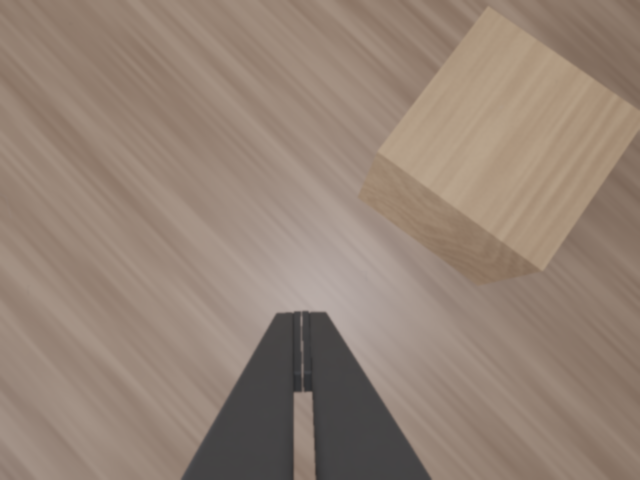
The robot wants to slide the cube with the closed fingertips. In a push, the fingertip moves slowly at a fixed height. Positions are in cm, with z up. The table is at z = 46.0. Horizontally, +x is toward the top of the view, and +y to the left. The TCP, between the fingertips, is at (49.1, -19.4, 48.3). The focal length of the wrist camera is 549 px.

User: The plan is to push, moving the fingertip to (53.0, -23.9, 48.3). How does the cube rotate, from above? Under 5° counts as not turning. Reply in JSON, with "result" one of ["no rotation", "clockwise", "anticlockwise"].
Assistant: {"result": "no rotation"}
